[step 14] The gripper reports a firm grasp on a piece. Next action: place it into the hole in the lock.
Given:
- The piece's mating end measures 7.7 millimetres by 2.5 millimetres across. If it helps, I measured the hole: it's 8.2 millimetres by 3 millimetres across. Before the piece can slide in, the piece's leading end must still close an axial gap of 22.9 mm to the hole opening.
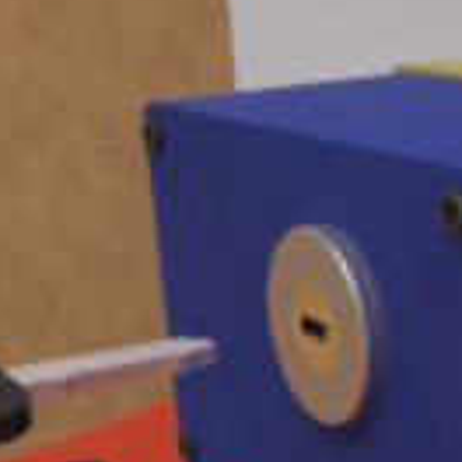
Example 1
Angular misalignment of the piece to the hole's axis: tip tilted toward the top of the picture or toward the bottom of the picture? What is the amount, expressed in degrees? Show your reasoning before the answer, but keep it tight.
Tip at (211, 351)
20 mm back along its center line: (74, 376)
If it were straight, that would be at (73, 379)
The difference has a component of 2.6 px toward the top of the picture
At about 7.77 px/mm, that's 2.6 / 7.77 = 0.3 mm
Its rear end leans asin(0.3 / 20) = 1° that way, so its tip points toward the bottom of the picture
So: Down, 1 degree
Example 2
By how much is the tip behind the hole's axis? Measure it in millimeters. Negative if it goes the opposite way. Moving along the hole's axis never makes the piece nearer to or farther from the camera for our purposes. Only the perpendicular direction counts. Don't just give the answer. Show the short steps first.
Tip at (211, 351), hole at (314, 328)
Gap along the axis ≈ 22.9 mm
Pushed straight in, it lands at (355, 321)
Its miss has a component of 41.7 px toward the viewer
Scale that way ≈ 3.16 px/mm
Offset = 41.7 / 3.16 = 13.2 mm
So: -13.2
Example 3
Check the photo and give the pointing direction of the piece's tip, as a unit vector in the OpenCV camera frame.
[0.82, -0.24, 0.51]
